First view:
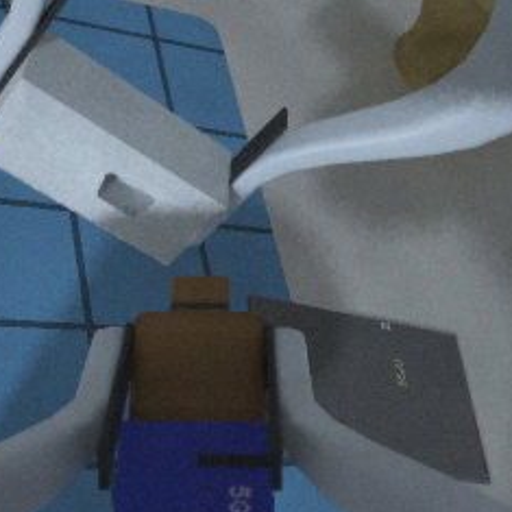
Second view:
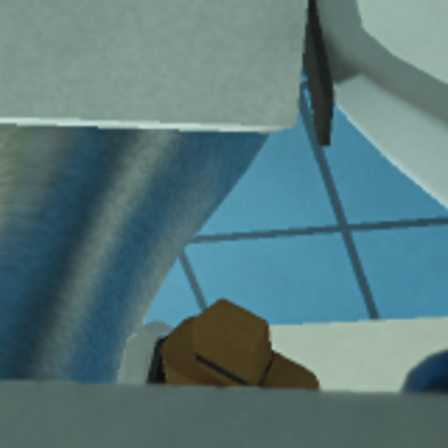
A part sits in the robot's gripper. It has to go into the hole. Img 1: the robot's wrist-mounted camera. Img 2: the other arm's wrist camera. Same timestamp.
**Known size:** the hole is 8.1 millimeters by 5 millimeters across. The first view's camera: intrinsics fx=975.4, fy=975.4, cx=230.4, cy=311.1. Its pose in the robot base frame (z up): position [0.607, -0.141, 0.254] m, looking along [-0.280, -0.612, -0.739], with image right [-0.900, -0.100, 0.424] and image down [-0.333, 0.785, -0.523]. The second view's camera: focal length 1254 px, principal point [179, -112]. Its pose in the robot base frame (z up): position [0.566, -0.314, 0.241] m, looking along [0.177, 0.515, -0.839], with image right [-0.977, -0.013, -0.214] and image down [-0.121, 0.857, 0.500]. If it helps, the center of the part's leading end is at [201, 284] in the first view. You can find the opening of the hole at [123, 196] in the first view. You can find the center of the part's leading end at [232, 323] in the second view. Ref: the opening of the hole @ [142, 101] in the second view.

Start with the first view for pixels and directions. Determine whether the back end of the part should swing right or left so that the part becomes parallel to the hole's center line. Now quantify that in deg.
left, 4°

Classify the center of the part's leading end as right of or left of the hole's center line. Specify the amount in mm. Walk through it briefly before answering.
Tip at [201, 284], hole at [123, 196]
Gap along the axis ≈ 18.6 mm
Pushed straight in, it lands at [209, 194]
Its miss has a component of 84.5 px right
Scale that way ≈ 7.09 px/mm
Offset = 84.5 / 7.09 = 11.9 mm
=> right, 11.9 mm

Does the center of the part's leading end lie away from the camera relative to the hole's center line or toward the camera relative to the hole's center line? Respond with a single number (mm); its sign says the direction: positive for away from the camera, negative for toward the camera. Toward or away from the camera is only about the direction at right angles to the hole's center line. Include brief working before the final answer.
The first view: tip at [201, 284], hole at [123, 196]
The second view: tip at [232, 323], hole at [142, 101]
Let g be the gap along the axis, d the offset away from the first view's camera, and s the offset to the right in the first view
s ≈ 11.9 mm
In the first view it looks 9.0 mm out along the axis: 0.63 g + 0.77 d - 0.05 s = 9.0
In the second view it looks 20.0 mm out along the axis: 0.84 g - 0.48 d + 0.27 s = 20.0
Solving: g = 18.5 mm, d = -2.7 mm
=> -2.7

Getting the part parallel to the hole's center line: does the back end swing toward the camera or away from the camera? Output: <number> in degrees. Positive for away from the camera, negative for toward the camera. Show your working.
If it were straight, the part would be seen about 44° from end-on
It's seen about 55° from end-on
Its back end leans 55 - 44 = 11° away from the camera, so its tip points toward the camera
=> -11

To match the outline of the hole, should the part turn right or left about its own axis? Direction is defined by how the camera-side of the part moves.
right

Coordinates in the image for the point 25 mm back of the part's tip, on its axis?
[196, 465]

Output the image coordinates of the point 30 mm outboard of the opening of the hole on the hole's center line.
[94, 352]

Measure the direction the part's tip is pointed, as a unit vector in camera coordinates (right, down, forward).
[0.01, -0.84, 0.55]

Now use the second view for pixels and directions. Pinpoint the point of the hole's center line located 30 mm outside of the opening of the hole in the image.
[133, 351]

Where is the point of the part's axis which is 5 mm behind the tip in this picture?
[237, 359]

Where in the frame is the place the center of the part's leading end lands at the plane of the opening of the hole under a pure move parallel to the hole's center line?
[245, 157]
